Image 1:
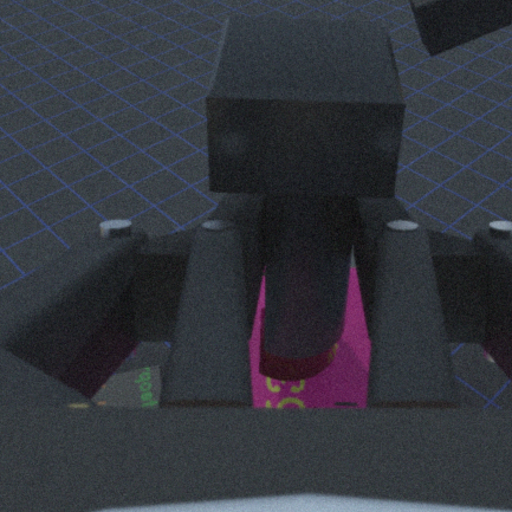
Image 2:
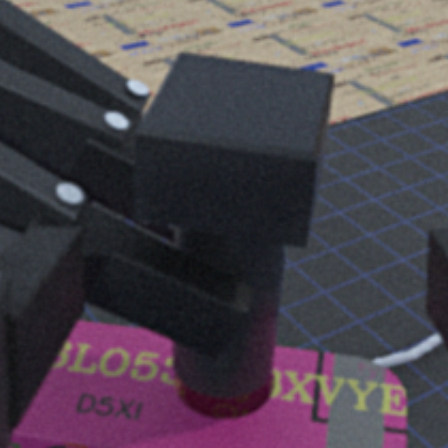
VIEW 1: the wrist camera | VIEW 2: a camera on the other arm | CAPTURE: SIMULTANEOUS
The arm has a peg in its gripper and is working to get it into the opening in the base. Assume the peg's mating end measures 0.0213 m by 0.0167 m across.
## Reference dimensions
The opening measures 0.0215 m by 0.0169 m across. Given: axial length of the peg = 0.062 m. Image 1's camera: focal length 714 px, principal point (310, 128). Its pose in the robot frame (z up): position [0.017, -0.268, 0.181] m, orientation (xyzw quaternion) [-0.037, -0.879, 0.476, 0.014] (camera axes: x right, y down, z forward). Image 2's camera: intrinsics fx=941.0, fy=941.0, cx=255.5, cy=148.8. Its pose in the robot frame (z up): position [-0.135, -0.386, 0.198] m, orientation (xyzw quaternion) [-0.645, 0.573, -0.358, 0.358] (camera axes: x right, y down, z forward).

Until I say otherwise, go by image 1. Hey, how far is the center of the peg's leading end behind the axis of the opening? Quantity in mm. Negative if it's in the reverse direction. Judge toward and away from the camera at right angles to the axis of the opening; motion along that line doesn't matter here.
-0.4
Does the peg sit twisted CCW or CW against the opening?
It sits twisted 1.7° CW.
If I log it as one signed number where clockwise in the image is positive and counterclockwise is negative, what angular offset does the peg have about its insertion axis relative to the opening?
1.7°
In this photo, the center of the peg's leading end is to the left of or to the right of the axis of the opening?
right
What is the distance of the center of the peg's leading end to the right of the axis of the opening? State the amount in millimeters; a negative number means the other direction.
1.0
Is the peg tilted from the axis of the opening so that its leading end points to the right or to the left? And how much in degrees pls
right, 1.4 deg
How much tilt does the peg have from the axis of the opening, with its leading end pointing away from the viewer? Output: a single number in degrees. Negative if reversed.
-1.6
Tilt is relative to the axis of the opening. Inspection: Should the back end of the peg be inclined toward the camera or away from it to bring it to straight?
The back end should be inclined 1.6° toward the camera.
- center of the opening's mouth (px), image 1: (288, 339)
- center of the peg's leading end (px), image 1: (295, 318)
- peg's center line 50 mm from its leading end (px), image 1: (303, 113)
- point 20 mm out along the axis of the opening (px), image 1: (293, 272)
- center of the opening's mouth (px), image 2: (224, 379)
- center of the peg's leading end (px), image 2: (222, 358)
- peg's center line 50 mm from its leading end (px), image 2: (237, 156)
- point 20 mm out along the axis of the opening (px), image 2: (227, 309)
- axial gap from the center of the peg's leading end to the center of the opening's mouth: 7.1 mm
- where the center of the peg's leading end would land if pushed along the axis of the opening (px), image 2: (221, 382)
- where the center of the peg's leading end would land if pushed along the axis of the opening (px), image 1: (293, 341)
